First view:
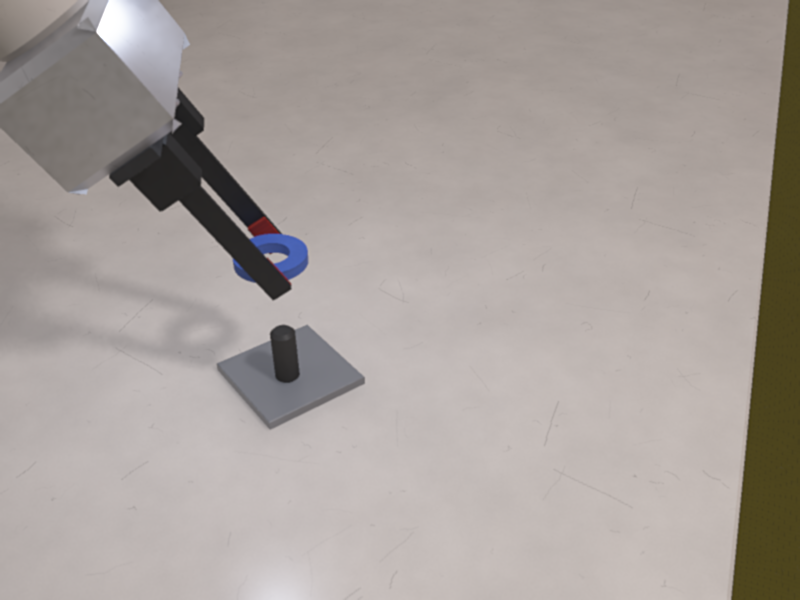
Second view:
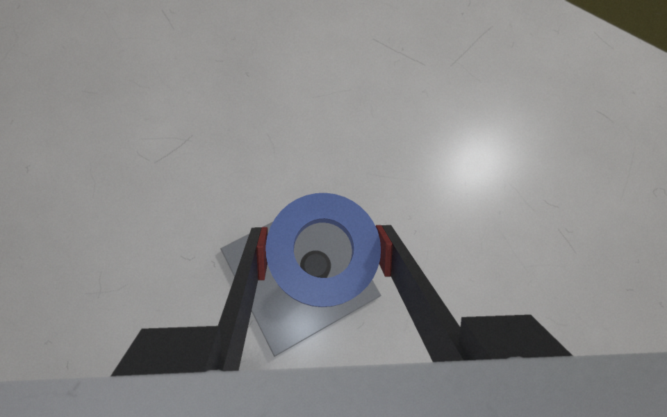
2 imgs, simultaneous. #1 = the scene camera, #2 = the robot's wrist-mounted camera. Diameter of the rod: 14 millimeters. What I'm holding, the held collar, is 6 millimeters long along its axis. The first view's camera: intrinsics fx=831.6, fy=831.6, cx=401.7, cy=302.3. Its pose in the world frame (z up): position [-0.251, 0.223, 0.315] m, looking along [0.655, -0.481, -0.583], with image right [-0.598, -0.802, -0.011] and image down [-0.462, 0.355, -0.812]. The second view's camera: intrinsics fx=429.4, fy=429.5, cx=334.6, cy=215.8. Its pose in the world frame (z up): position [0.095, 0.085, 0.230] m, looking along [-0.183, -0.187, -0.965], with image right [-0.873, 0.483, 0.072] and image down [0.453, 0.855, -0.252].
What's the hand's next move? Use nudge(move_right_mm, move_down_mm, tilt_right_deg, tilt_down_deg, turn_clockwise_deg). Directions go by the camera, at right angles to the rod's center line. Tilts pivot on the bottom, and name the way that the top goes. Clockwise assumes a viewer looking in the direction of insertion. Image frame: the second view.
nudge(-1.3, -1.4, 0, 0, 0)
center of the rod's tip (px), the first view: (282, 330)
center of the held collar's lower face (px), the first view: (271, 263)
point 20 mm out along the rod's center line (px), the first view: (278, 300)
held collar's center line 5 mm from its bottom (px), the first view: (270, 255)
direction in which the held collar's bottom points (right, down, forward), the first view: [0.01, 0.81, 0.58]
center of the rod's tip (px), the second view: (315, 265)
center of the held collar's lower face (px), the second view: (323, 250)
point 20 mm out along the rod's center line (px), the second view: (317, 258)
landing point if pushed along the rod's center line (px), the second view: (318, 268)
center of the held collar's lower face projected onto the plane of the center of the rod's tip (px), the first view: (279, 331)
